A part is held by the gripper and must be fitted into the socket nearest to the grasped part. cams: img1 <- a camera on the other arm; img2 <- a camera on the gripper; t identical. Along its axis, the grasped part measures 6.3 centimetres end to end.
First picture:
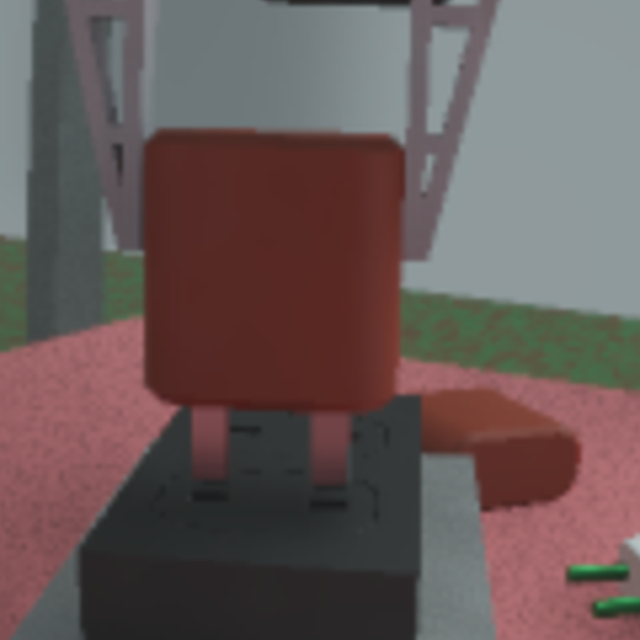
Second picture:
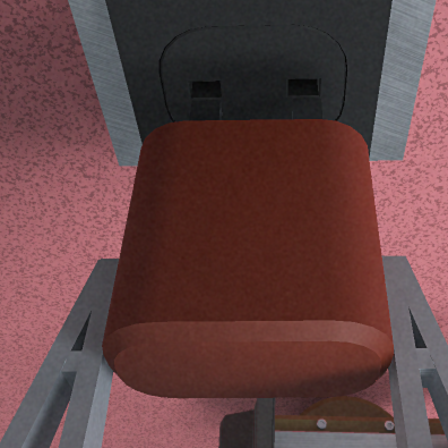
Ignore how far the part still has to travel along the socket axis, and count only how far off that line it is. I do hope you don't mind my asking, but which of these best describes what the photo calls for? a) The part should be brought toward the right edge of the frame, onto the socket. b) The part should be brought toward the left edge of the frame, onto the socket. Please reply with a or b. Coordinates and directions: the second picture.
b
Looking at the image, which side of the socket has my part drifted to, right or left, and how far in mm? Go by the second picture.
Right, 0.6 mm
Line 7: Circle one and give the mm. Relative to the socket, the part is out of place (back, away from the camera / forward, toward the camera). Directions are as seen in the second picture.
Back, away from the camera, 1.1 mm
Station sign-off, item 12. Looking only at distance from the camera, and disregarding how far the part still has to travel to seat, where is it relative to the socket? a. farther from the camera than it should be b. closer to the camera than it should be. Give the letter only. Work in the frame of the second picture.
a
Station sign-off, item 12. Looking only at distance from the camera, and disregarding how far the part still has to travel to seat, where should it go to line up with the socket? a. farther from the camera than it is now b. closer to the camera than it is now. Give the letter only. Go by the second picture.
b
